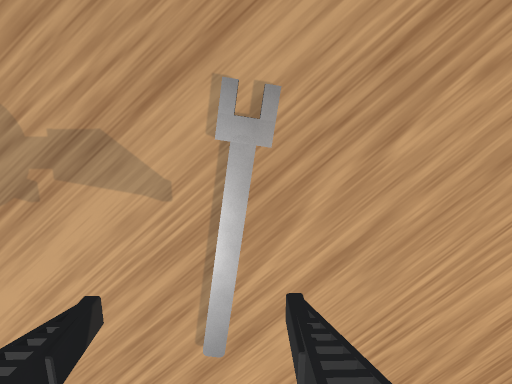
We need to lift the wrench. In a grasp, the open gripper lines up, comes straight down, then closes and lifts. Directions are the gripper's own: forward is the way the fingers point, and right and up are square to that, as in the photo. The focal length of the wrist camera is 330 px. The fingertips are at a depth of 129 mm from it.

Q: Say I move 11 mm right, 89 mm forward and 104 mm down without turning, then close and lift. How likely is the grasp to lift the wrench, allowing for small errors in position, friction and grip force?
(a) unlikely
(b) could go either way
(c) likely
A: a
